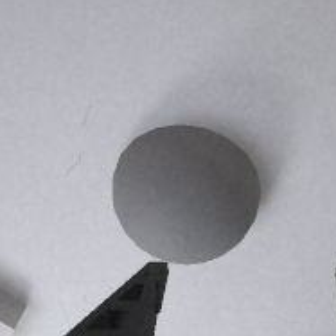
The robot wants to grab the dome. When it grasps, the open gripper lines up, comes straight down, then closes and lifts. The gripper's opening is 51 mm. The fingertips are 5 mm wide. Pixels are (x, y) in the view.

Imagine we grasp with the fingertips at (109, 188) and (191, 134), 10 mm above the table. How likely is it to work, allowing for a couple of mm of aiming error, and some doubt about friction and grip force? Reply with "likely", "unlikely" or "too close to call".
unlikely
